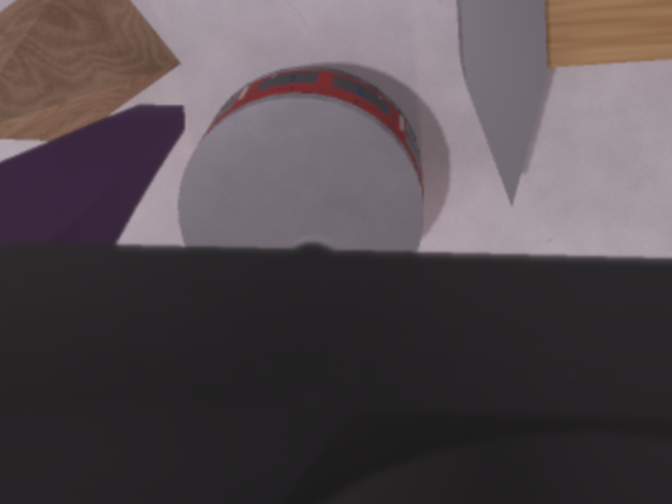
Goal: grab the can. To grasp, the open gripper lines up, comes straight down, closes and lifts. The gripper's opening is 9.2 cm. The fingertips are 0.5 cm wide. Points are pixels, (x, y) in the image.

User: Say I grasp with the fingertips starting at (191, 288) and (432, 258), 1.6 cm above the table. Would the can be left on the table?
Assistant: Yes.
